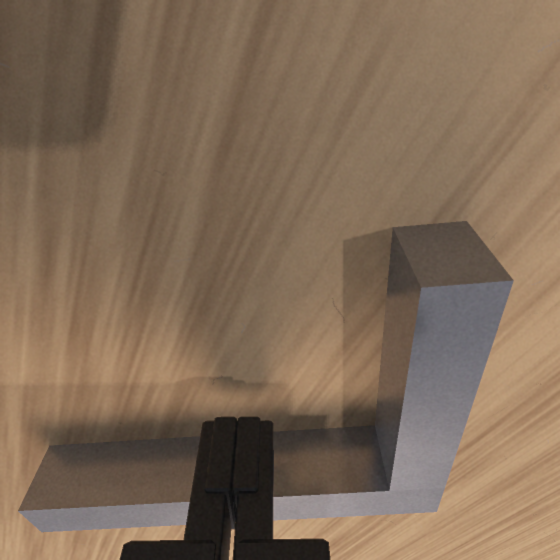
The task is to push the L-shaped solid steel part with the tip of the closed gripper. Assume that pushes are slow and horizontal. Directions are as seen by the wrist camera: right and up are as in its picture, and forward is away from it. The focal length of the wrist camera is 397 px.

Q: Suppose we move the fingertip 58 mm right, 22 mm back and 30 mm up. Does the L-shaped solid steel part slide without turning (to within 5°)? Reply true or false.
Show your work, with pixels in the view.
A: The push goes from (239, 438) to (504, 337).
In the view, it goes mostly right.
The center of mass is at (292, 445). Projected to the push's height, it's at (292, 460).
The push's line passes above the center of mass.
Pushing right, above the center of mass, turns it clockwise.
Answer: false

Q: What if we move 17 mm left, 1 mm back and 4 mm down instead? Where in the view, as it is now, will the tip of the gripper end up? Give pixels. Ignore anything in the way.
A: (175, 456)

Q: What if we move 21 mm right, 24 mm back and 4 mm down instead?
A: (326, 504)
